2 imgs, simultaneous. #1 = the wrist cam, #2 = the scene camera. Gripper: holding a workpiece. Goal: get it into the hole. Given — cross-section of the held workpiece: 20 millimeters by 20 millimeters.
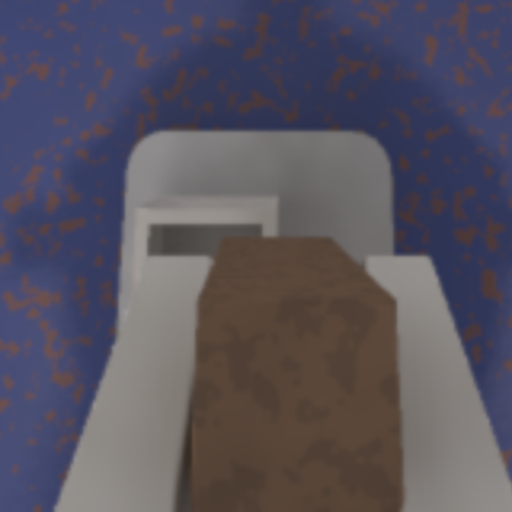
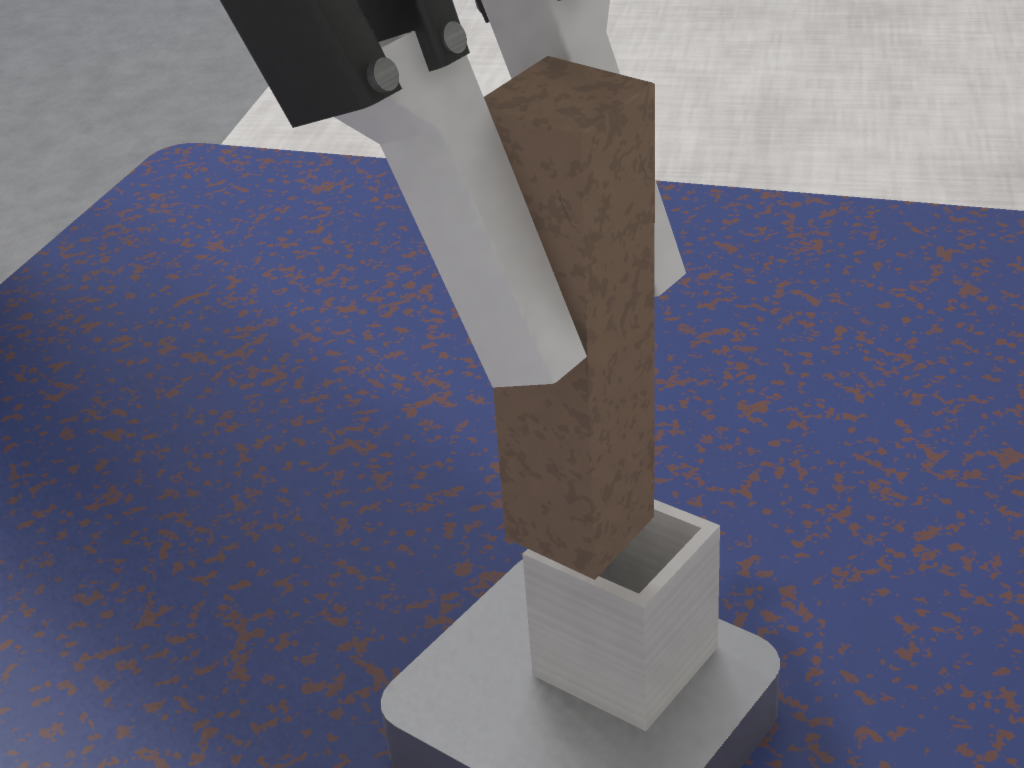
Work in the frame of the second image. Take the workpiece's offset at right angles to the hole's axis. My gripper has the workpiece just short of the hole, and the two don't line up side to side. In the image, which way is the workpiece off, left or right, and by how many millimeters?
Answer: Left, 7.9 mm
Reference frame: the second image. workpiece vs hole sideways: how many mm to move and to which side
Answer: 7.9 mm, right
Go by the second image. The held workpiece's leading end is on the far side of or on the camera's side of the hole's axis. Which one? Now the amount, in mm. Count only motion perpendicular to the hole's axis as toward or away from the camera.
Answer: 12.0 mm to the camera's side
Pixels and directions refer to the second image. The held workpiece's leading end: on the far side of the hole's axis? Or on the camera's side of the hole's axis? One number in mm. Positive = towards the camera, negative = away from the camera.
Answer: +12.0
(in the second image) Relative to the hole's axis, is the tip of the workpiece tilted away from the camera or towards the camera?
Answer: Away
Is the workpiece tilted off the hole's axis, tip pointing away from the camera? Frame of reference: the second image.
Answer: Yes
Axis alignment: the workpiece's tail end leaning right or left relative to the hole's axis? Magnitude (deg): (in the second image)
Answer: 1° right
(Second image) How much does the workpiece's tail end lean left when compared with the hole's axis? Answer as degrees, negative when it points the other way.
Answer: -1
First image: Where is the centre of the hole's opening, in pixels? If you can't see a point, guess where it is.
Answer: [203, 289]
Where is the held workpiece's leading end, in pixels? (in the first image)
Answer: [276, 298]
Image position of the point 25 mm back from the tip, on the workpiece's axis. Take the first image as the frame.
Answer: [279, 319]
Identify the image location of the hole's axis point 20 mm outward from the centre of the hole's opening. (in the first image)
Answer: [193, 308]
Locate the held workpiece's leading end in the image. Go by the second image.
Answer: [580, 528]
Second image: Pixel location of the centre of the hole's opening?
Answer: [621, 539]
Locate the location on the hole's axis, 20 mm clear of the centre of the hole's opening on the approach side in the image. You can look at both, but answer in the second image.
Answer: [619, 459]
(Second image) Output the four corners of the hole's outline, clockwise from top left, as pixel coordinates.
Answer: [541, 551], [606, 489], [701, 528], [639, 593]
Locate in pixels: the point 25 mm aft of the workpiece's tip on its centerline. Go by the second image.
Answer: [575, 423]
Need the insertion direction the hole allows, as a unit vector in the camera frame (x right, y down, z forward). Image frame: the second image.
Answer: [0.07, 0.83, 0.56]
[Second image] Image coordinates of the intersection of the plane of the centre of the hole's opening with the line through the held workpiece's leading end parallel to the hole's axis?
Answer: [582, 581]
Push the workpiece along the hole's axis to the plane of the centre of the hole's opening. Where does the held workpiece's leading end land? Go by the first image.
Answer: [276, 286]
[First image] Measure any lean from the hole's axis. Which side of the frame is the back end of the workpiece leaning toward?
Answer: Right
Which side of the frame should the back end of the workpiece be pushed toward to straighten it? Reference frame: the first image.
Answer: Left
